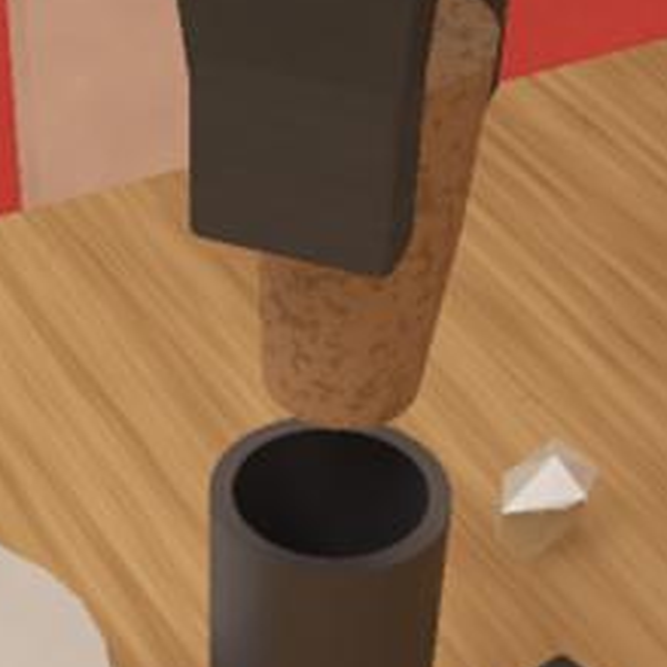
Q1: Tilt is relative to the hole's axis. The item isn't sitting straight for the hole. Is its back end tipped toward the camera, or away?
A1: Toward

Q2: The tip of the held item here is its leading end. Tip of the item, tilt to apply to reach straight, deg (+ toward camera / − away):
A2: 3°

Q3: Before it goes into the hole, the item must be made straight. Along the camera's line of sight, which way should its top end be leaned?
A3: Away from the camera

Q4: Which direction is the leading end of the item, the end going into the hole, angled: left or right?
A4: left

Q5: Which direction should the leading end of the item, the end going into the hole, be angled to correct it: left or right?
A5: right

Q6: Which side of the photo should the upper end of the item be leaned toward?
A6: The left.

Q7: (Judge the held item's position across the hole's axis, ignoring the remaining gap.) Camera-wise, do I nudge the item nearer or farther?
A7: nearer
